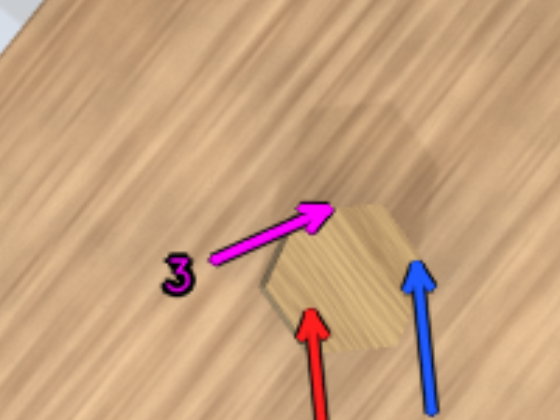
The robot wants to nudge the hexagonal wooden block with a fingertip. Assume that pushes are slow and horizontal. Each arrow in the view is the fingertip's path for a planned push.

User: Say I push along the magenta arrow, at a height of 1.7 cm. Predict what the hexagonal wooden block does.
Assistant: It slides, and turns clockwise by about 25° (seen from above).
